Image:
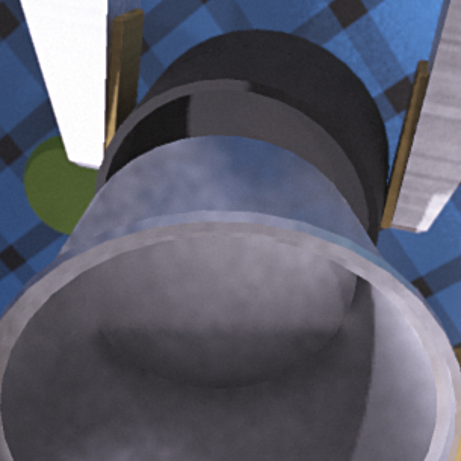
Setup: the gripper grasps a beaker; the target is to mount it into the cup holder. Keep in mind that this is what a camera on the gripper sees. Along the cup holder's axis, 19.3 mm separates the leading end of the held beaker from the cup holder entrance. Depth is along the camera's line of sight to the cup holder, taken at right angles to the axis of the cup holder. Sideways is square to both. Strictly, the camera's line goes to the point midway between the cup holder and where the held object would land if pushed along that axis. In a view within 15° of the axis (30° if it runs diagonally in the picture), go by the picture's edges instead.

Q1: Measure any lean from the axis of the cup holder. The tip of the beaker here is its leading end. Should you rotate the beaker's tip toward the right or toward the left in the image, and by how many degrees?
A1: Toward the right, 12°
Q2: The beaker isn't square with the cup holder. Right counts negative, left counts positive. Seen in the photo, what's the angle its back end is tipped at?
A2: -12°
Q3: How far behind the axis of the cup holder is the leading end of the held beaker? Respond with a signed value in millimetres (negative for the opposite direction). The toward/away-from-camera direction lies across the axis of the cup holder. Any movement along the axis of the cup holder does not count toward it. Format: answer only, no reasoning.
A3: -3.2
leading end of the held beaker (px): (218, 275)
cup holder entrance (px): (232, 226)
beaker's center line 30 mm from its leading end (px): (218, 419)
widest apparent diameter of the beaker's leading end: 289 px
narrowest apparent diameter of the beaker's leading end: 253 px
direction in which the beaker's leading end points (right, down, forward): [0.01, -0.65, 0.76]
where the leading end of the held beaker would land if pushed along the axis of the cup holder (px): (246, 211)
